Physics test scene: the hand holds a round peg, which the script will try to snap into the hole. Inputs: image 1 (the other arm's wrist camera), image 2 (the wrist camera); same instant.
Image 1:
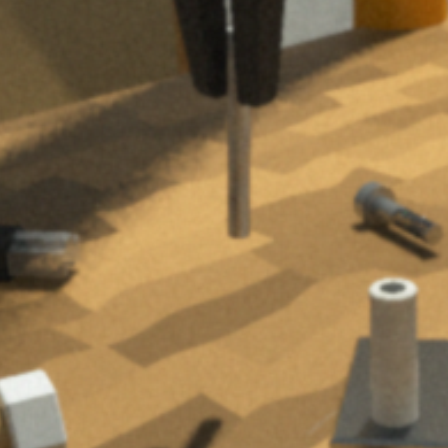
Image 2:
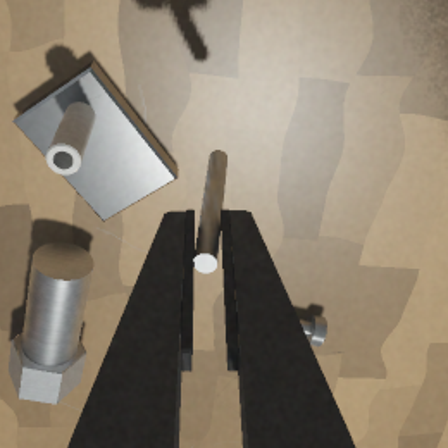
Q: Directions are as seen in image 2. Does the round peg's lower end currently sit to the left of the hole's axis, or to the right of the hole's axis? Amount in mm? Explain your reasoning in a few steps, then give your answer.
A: Tip at (218, 158), hole at (63, 160)
Gap along the axis ≈ 1.3 mm
Pushed straight in, it lands at (218, 156)
Its miss has a component of 152.3 px to the right
Scale that way ≈ 3.98 px/mm
Offset = 152.3 / 3.98 = 38.3 mm
Answer: right, 38.3 mm
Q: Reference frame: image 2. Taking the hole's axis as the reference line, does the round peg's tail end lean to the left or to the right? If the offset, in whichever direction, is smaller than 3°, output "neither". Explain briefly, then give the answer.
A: Tip at (218, 158)
30 mm back along its center line: (210, 225)
If it were straight, that would be at (222, 225)
The difference has a component of 11.8 px to the left
At about 4.71 px/mm, that's 11.8 / 4.71 = 2.5 mm
Its tail end leans asin(2.5 / 30) = 5° that way, so its tip points to the right
Answer: left
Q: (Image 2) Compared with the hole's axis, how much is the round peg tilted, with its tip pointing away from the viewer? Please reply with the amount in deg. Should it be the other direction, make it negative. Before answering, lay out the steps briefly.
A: Tip at (218, 158)
30 mm back along its center line: (210, 225)
If it were straight, that would be at (222, 225)
The difference has a component of 2.8 px away from the viewer
At about 3.99 px/mm, that's 2.8 / 3.99 = 0.7 mm
Its tail end leans asin(0.7 / 30) = 1° that way, so its tip points toward the viewer
Answer: -1
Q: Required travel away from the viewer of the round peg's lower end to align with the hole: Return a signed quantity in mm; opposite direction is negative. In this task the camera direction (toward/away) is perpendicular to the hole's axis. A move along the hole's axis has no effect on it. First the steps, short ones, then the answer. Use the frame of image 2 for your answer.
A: Image 2: tip at (218, 158), hole at (63, 160)
Image 1: tip at (238, 234), hole at (392, 287)
Let g be the gap along the axis, d the offset away from image 2's camera, and s the offset to the right in image 2
s ≈ 38.2 mm
In image 2 it looks -14.8 mm out along the axis: 0.51 g + 0.84 d - 0.2 s = -14.8
In image 1 it looks 11.4 mm out along the axis: 0.9 g + 0.27 d + 0.33 s = 11.4
Solving: g = 1.5 mm, d = -9.4 mm
Answer: 9.4
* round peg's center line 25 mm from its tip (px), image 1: (239, 118)
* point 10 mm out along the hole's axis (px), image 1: (392, 238)
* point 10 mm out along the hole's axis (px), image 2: (55, 180)
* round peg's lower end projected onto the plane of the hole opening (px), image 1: (239, 239)
